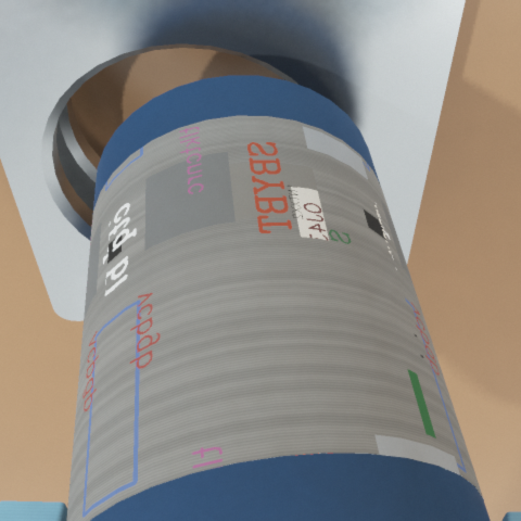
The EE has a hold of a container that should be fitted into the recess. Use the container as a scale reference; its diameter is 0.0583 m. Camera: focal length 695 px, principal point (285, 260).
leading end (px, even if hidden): (236, 188)
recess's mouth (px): (194, 177)
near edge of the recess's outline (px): (193, 53)
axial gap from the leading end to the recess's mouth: 1.01 cm
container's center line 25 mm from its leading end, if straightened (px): (237, 275)
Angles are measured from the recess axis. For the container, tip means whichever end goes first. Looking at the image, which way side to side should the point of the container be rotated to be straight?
Right
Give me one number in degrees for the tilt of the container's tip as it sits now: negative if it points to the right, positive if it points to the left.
+4.3°
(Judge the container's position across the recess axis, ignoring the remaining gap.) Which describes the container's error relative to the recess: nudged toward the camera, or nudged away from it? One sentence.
It's nudged toward the camera.
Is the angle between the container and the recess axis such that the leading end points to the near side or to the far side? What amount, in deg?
0.4 deg to the near side
